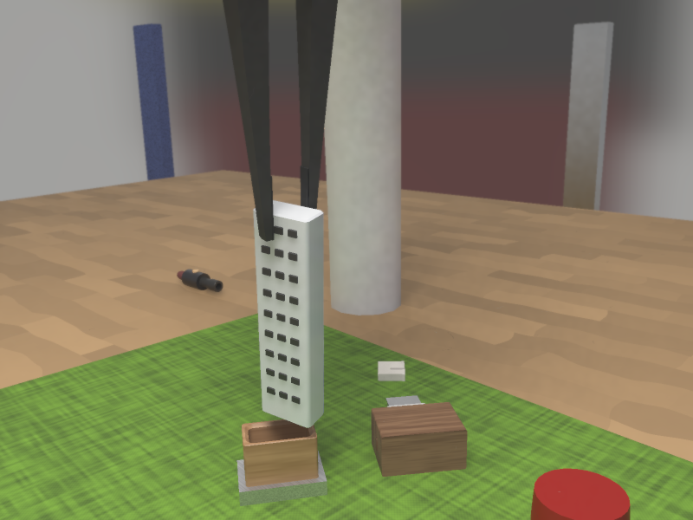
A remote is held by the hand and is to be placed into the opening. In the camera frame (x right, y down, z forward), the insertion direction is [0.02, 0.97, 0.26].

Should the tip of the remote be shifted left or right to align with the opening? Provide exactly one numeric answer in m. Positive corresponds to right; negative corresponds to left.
-0.0084
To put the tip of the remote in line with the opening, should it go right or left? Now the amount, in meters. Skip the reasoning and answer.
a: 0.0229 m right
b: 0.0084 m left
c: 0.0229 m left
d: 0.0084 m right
b
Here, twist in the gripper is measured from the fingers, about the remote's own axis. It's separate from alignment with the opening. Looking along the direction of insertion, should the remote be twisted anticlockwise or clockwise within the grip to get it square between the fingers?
clockwise
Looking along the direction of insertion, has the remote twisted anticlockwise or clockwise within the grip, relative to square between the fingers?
anticlockwise
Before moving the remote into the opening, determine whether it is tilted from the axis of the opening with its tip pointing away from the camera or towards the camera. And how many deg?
away, 10 degrees
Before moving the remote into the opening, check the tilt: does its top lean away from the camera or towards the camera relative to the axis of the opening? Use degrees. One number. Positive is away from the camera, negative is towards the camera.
-10
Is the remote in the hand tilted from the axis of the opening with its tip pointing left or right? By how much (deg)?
left, 1 degree
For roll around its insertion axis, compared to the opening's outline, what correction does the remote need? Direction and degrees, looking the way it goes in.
Counterclockwise 40°
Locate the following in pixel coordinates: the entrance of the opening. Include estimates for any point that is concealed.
[278, 430]
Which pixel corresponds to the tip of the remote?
[292, 412]
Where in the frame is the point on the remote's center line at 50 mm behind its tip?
[291, 335]
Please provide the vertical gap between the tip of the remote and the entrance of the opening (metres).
0.0100 m
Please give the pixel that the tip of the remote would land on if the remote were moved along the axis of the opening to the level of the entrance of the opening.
[293, 428]
